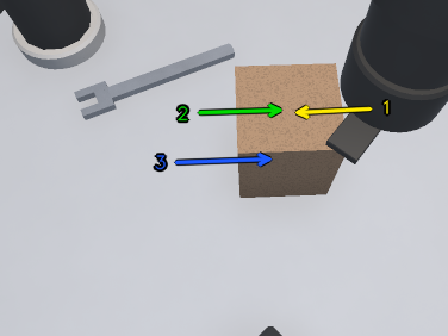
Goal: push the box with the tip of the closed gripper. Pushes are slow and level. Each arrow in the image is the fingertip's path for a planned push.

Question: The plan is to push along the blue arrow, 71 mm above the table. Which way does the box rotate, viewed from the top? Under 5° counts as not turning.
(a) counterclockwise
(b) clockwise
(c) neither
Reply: a
